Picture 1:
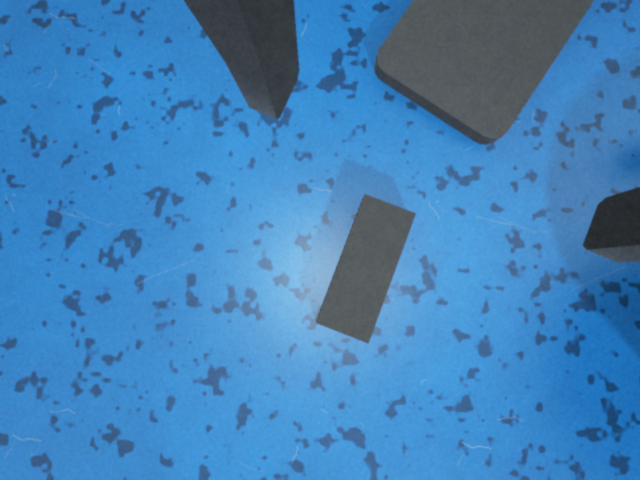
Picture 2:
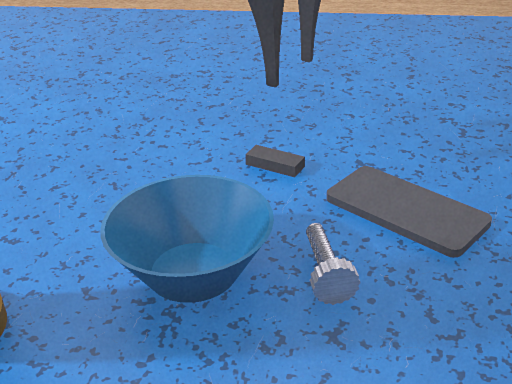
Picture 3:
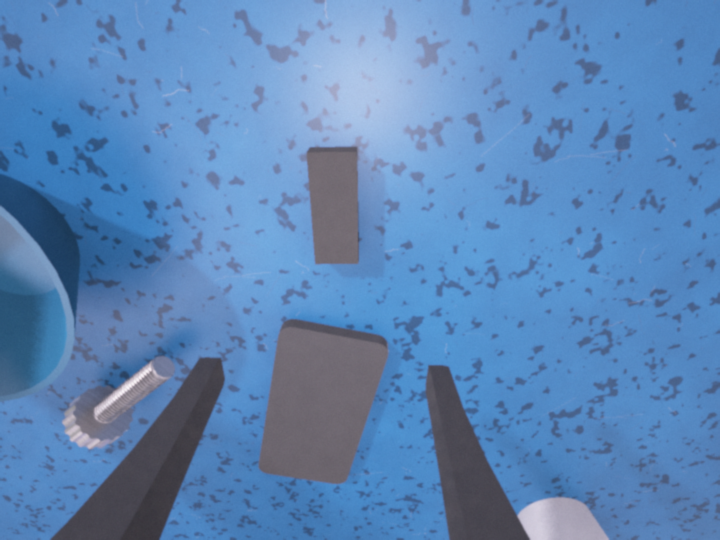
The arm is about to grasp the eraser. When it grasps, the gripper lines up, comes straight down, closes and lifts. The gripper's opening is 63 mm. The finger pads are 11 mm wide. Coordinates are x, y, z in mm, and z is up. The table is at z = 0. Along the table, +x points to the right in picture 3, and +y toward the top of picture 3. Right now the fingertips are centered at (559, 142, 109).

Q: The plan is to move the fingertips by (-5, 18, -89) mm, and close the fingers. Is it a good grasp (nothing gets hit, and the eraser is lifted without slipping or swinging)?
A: No

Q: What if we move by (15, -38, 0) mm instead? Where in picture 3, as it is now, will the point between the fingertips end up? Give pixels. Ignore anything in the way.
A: (371, 454)

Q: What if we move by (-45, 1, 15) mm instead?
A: (155, 405)
